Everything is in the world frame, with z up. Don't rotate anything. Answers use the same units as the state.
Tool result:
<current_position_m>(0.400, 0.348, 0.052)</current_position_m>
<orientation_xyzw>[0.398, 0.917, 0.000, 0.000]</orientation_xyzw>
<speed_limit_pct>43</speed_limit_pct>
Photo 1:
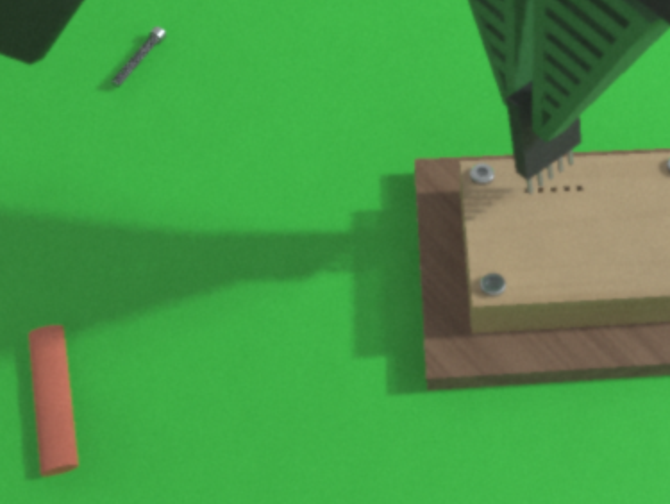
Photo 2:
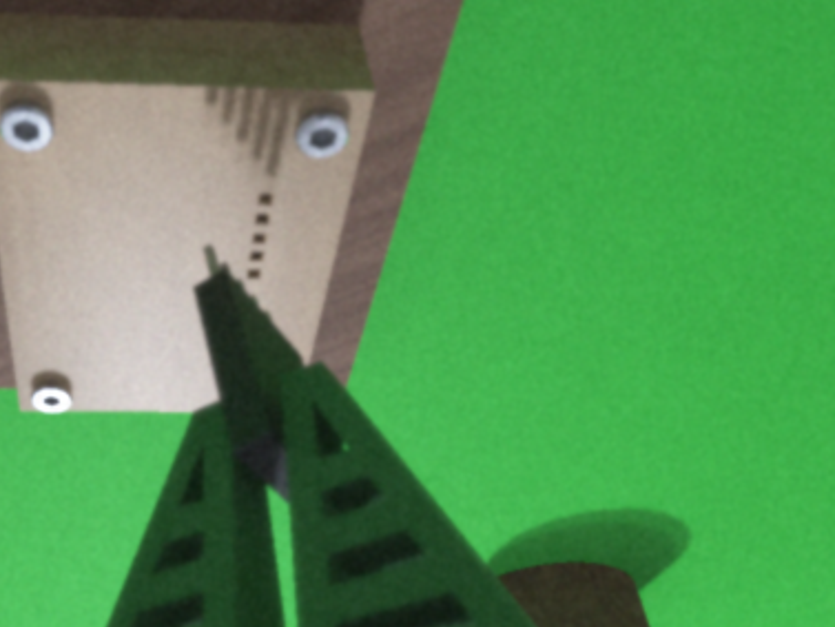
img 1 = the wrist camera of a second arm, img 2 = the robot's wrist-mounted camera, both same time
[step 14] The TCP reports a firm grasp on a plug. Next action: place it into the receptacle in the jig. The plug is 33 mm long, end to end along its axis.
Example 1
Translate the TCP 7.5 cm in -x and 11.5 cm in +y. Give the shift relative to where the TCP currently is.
(-0.075, 0.115, 0.000)

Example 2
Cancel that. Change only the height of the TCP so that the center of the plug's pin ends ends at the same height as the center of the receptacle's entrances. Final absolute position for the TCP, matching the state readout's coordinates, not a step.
(0.400, 0.348, 0.042)
